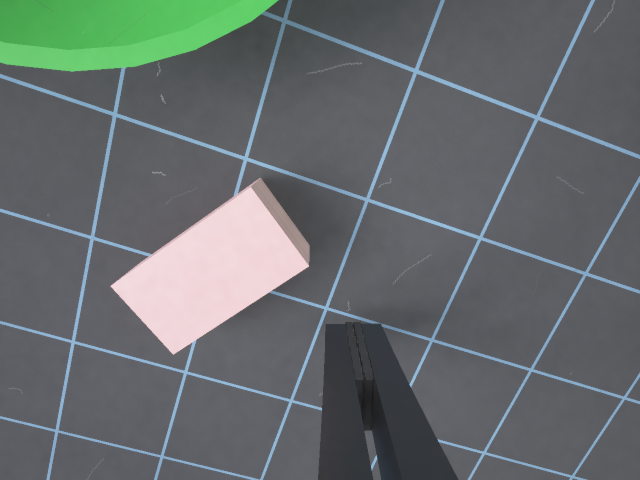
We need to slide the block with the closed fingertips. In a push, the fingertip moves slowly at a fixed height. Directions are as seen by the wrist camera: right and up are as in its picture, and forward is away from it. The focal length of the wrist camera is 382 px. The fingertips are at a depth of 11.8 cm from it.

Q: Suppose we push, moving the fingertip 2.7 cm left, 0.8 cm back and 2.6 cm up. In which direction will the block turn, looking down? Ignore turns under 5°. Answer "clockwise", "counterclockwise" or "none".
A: counterclockwise

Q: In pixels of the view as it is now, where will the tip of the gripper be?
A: (259, 262)

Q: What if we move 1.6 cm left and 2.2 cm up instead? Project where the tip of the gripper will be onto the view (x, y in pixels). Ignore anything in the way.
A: (301, 272)

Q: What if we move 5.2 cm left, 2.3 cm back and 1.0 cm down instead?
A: (150, 408)

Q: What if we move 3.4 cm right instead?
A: (460, 343)

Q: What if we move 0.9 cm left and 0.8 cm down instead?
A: (324, 370)

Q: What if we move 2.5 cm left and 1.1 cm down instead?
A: (271, 379)

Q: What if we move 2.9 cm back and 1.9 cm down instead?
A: (362, 459)
